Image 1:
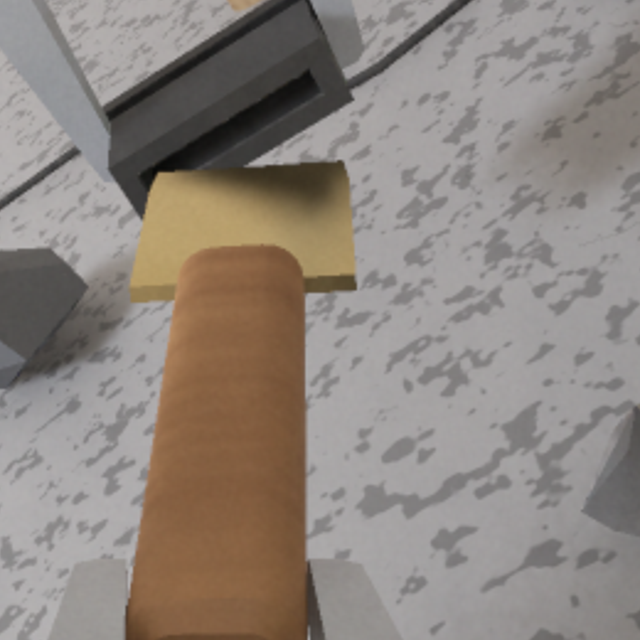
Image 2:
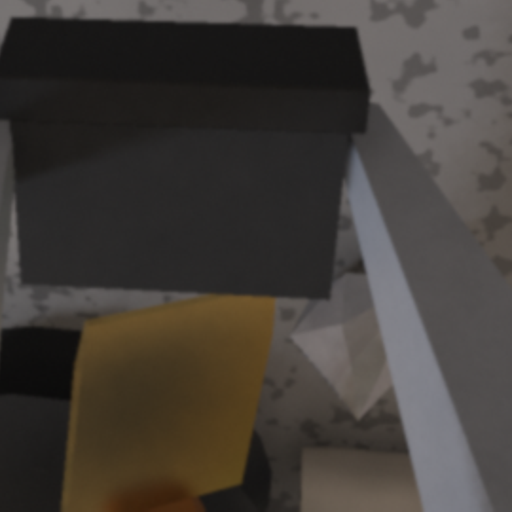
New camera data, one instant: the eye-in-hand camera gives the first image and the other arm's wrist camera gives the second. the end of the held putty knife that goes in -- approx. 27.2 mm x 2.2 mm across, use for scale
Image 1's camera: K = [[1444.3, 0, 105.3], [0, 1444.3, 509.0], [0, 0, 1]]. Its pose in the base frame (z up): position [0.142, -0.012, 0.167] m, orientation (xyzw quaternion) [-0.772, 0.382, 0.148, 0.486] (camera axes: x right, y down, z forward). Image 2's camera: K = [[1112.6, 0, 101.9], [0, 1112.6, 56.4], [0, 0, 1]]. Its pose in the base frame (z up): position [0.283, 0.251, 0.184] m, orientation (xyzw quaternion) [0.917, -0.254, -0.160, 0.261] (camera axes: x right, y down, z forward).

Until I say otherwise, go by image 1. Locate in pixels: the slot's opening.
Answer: x=229, y=135

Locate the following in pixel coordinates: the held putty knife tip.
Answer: x=250, y=170

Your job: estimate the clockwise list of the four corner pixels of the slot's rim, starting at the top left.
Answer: x=139, y=176, x=309, y=71, x=322, y=93, x=152, y=196

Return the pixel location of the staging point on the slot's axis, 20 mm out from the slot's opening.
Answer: x=236, y=182

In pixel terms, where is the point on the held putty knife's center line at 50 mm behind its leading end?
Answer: x=238, y=338

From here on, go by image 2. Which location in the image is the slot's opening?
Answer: x=175, y=262

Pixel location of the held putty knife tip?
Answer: x=183, y=302

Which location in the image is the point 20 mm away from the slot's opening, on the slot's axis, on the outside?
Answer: x=172, y=383

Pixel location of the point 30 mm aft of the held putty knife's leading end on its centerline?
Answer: x=158, y=465

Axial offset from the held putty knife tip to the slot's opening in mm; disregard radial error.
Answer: 9.2 mm

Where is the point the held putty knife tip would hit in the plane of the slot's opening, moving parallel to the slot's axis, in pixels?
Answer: x=185, y=245

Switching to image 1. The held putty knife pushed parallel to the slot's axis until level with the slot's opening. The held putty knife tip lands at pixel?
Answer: x=246, y=149

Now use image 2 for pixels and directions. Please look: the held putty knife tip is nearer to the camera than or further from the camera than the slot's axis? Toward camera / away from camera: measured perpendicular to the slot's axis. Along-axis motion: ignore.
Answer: Further

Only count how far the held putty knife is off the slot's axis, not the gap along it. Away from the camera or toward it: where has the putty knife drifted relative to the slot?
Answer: Away from it

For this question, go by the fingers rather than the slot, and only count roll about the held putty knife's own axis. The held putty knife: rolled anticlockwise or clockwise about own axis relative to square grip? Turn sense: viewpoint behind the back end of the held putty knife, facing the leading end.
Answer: Anticlockwise

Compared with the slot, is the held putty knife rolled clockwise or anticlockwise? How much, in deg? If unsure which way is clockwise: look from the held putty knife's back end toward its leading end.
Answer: Clockwise, 26.6 degrees

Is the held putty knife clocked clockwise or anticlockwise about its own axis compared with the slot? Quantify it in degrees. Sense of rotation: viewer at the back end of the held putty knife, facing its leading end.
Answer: Clockwise, 26.6 degrees

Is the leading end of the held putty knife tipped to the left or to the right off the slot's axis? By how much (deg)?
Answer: Right, 5.6 degrees

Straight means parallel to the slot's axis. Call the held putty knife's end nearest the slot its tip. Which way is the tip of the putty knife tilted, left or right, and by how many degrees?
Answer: Right, 5.6 degrees

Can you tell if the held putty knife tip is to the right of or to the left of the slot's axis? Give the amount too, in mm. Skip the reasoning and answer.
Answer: Right, 1.2 mm

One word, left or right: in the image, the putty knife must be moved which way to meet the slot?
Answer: left
